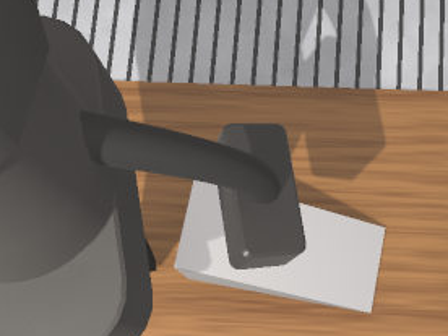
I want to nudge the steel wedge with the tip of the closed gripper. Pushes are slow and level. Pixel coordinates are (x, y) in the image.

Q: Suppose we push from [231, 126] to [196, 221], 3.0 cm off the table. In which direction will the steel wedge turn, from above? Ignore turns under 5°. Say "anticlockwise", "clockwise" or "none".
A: anticlockwise
